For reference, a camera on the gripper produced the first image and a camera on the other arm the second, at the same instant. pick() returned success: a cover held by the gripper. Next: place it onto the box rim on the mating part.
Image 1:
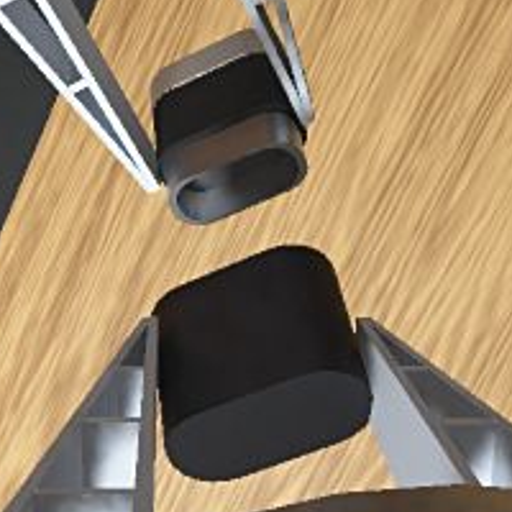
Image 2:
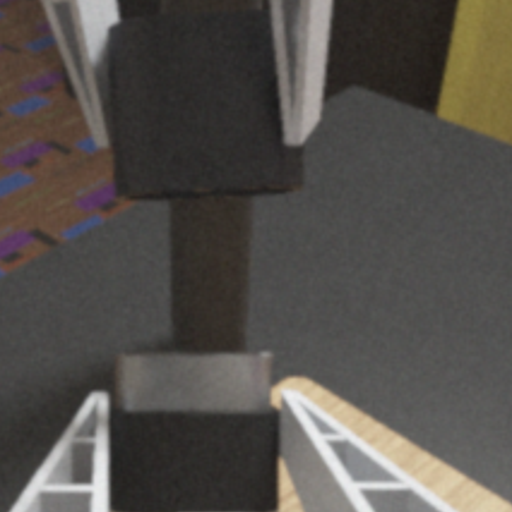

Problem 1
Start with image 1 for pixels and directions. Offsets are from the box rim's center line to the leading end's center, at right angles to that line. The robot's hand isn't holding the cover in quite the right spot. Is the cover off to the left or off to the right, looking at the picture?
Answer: It's off to the left.
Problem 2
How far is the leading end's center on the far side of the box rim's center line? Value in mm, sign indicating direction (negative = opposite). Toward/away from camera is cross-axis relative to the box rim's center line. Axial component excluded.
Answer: 1.7
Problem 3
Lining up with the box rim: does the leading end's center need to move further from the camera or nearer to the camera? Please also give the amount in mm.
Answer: nearer, 1.7 mm
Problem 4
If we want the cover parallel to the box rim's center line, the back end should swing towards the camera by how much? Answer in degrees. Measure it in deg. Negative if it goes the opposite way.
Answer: -2
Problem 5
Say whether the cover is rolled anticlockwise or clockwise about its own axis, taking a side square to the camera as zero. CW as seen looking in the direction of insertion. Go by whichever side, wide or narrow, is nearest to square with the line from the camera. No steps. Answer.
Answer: anticlockwise
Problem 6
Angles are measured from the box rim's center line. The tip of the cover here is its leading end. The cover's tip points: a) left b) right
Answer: a
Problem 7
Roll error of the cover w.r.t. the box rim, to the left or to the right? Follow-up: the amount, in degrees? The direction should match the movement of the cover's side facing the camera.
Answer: right, 1 degree
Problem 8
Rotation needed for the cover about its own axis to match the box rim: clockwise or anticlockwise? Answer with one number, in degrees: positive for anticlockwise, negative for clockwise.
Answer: 1
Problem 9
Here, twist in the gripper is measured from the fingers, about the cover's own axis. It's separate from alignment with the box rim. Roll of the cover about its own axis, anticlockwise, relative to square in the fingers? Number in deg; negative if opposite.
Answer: 26
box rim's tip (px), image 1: (237, 185)
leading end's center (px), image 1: (243, 300)
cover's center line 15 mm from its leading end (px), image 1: (255, 361)
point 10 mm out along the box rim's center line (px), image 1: (243, 219)
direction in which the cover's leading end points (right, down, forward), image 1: [-0.08, -0.68, 0.73]
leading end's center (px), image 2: (208, 194)
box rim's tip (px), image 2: (193, 354)
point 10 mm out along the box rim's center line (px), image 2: (193, 299)
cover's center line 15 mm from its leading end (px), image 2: (205, 110)
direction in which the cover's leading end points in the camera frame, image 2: [0.05, 0.99, 0.12]
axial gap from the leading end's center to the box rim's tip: 29.2 mm
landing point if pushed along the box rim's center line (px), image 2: (208, 354)
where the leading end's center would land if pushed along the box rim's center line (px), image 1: (226, 193)
